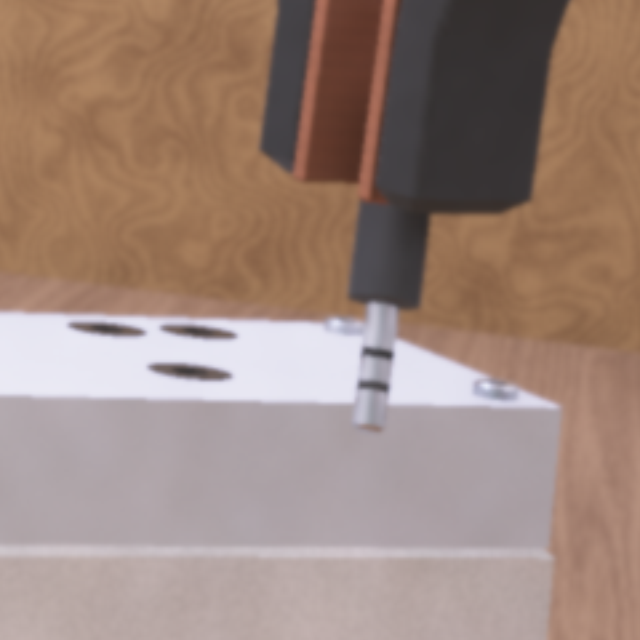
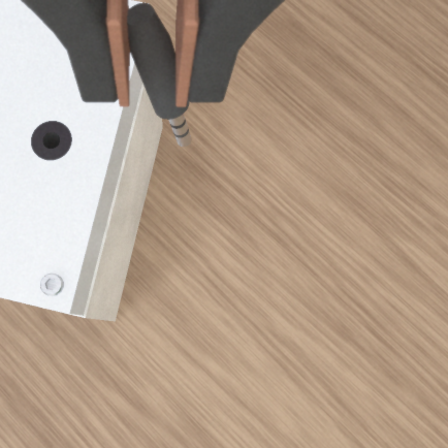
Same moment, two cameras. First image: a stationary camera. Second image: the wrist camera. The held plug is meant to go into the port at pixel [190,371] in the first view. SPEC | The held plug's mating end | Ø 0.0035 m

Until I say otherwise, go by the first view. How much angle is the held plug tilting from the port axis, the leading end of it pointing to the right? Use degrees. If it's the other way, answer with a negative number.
-2
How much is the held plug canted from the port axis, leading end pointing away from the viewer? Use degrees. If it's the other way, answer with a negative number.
-18
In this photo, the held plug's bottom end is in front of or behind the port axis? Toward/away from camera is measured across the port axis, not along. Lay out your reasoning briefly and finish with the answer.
The first view: leading end at (368, 431), port at (190, 371)
The second view: leading end at (185, 141), port at (51, 140)
Let g be the gap along the axis, d the offset away from the first view's camera, and s the offset to the right in the first view
s ≈ 20.0 mm
In the first view it looks -4.2 mm out along the axis: 0.98 g + 0.18 d - 0.01 s = -4.2
In the second view it looks -17.1 mm out along the axis: 0.44 g + 0.87 d + 0.24 s = -17.1
Solving: g = 0.6 mm, d = -25.5 mm
So: in front
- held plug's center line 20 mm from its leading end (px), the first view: (390, 247)
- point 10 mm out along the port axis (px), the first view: (197, 286)
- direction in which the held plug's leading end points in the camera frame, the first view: [-0.17, 0.94, -0.28]
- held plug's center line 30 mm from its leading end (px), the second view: (151, 48)
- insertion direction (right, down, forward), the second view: [0.05, 0.16, 0.99]
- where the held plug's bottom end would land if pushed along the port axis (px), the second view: (185, 142)
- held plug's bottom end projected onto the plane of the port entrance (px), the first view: (367, 436)
